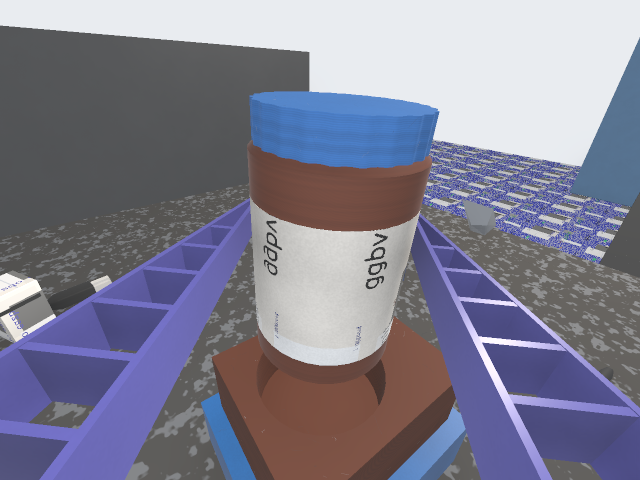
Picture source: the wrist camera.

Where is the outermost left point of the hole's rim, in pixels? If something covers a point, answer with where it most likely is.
(257, 365)
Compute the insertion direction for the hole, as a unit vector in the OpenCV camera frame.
[-0.03, 0.87, 0.48]
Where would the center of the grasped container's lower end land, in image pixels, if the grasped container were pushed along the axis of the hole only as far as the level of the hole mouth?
(320, 357)
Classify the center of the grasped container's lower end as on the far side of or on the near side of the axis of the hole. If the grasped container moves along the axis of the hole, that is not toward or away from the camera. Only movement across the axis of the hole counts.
Far side
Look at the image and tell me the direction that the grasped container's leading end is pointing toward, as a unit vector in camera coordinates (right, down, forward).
[-0.06, 0.86, 0.50]
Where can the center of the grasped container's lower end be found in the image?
(322, 328)
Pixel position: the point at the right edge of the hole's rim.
(385, 372)
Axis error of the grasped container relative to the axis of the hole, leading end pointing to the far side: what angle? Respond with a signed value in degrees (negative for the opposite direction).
1
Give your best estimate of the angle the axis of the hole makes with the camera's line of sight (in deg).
38 deg
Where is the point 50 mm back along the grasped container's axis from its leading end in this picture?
(331, 234)
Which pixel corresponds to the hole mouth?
(321, 368)
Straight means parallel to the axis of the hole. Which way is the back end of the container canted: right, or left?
It's canted right.
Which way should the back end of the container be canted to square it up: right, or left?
It should be canted left.
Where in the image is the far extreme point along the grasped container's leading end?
(324, 290)
